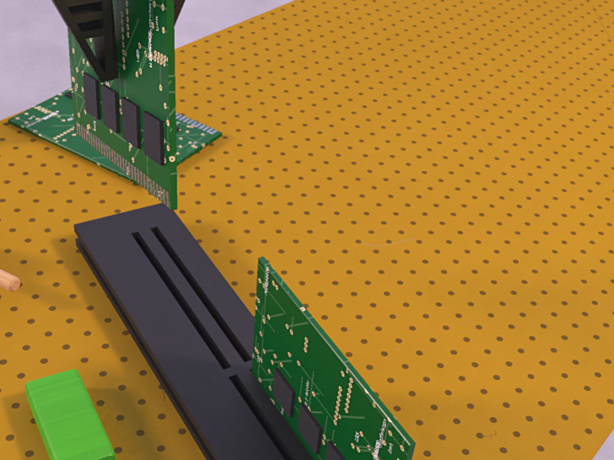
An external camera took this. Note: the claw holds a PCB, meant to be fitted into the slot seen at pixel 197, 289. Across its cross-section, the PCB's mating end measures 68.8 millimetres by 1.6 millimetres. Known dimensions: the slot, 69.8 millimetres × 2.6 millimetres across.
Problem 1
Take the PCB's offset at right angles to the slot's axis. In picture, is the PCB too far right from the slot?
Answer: No

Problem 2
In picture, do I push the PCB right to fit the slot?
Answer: Yes

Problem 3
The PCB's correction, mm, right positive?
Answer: 20.2 mm

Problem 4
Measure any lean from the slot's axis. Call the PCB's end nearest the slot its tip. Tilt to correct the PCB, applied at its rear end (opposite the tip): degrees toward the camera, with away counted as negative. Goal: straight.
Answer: 15.9°

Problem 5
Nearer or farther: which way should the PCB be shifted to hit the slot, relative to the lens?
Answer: Farther

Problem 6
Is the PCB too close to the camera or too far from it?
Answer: Too close
